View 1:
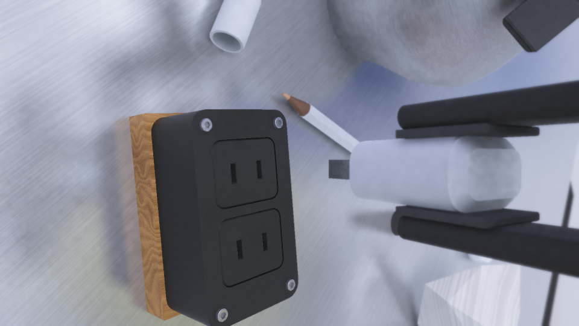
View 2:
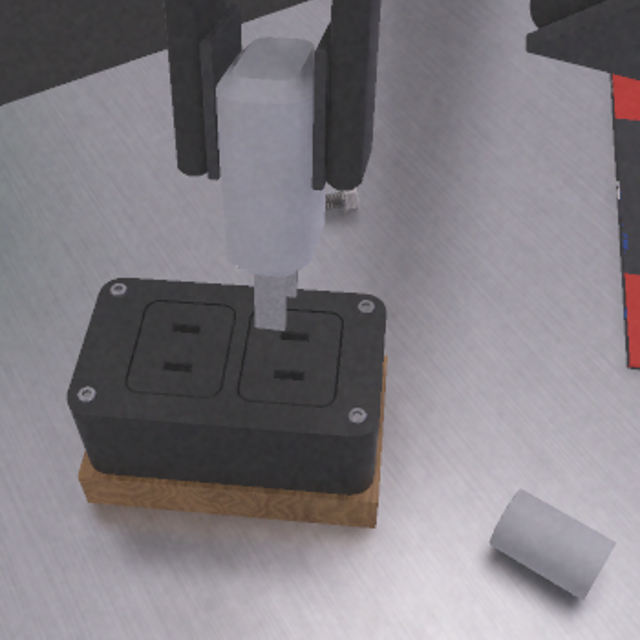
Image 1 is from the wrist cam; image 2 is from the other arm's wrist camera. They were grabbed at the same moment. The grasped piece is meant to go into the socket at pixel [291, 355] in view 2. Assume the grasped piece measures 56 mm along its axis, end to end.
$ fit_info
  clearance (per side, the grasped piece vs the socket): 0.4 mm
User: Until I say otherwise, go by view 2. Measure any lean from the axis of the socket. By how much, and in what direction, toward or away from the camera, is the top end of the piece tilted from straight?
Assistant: 14° away from the camera
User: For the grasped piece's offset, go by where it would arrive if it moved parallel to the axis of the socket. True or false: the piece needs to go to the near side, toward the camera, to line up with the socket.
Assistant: False
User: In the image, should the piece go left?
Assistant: No
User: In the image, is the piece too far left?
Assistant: Yes
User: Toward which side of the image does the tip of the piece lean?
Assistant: Left
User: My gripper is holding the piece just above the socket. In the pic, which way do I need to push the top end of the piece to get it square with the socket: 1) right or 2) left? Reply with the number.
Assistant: 2
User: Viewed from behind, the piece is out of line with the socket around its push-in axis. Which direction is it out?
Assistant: Clockwise
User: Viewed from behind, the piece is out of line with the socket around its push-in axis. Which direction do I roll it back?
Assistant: Counterclockwise
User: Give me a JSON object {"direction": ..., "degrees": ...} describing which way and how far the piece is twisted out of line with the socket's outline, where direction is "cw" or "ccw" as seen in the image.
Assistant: {"direction": "cw", "degrees": 5}
